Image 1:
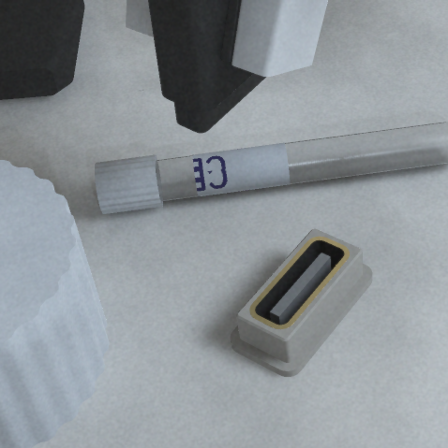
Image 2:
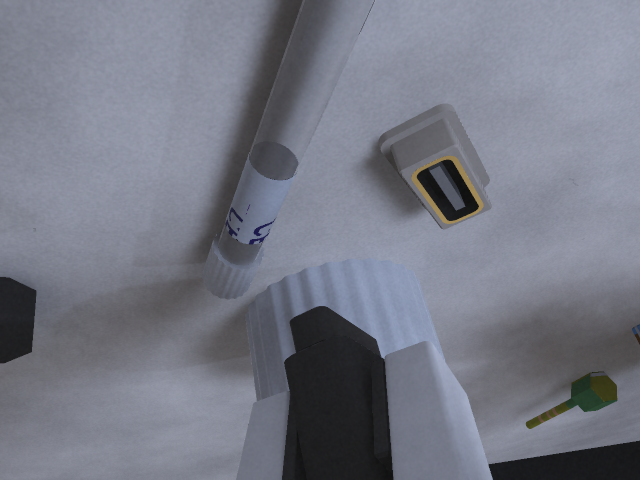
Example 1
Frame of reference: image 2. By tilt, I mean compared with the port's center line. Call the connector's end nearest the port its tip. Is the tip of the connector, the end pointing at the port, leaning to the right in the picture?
No
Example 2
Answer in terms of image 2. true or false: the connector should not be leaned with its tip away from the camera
true
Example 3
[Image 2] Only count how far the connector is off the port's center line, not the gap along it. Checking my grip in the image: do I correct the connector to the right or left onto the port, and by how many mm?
Right, 29.6 mm
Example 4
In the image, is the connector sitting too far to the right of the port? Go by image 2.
No
